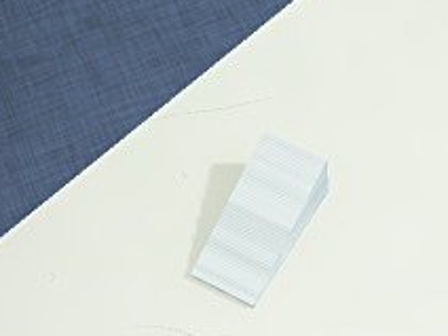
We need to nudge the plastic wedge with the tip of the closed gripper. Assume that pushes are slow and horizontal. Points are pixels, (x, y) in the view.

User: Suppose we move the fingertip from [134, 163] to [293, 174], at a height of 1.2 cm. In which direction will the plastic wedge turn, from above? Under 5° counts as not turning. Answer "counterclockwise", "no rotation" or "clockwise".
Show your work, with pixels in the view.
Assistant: In the view, it goes mostly right.
The center of mass is at [269, 208]. Projected to the push's height, it's at [268, 201].
The push's line passes above the center of mass.
Pushing right, above the center of mass, turns it clockwise.
Answer: clockwise
